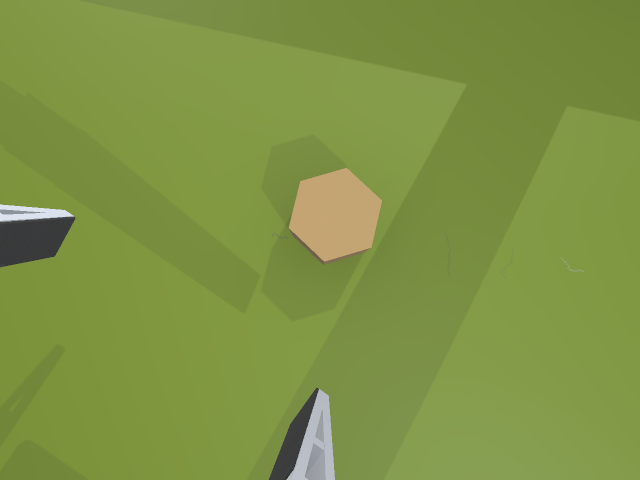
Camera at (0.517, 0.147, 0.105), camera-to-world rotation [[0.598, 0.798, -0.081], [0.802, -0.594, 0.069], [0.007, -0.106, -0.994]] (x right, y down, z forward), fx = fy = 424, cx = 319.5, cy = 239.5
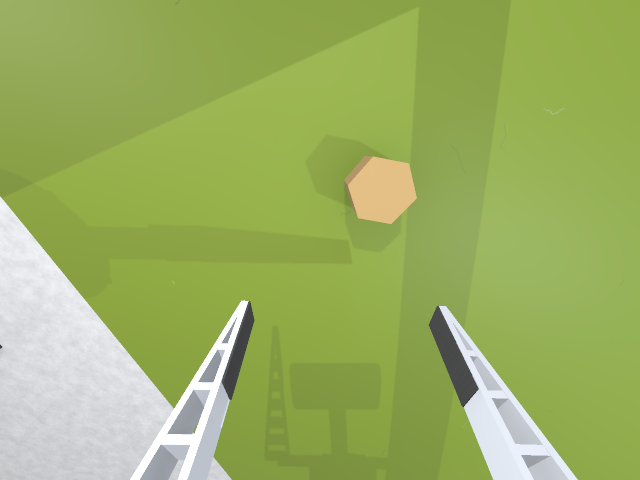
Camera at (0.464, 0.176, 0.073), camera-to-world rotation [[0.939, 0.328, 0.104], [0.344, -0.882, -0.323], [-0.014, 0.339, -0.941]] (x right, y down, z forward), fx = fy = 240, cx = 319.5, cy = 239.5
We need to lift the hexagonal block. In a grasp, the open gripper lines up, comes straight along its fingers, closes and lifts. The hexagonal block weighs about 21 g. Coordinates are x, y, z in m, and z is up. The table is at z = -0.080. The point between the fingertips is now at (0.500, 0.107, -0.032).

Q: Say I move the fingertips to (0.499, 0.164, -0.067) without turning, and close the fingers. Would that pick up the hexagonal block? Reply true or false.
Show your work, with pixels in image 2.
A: Open fingertips: (293, 193) and (454, 197)
Their height above the table: 0.013 m
Way in: clear.
The fingers overlap it by 0.015 m from their tips.
Width at the pads: 0.035 m
Once gripped, the pads press on it about 10° from head-on.
Weight: about 21 g
Center of mass: (377, 188)
The pads can hold that.
Answer: true
